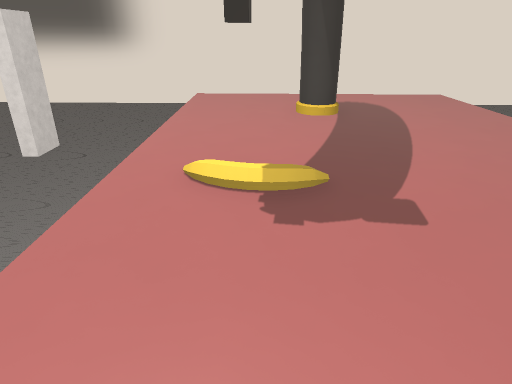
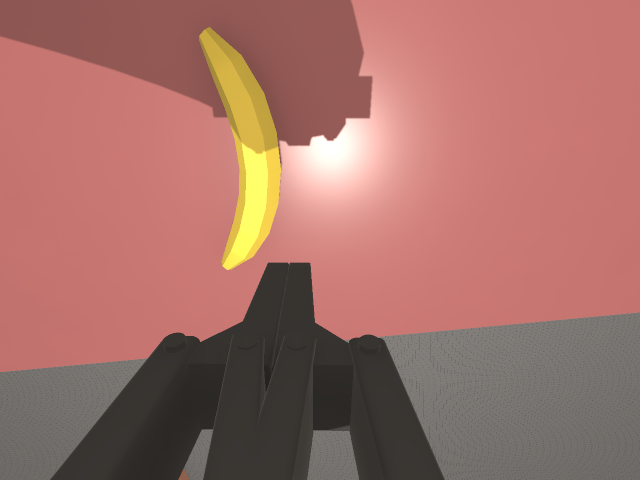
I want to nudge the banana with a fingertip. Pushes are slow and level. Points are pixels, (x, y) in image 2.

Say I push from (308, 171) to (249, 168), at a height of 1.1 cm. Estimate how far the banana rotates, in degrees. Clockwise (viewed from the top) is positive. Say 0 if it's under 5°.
0
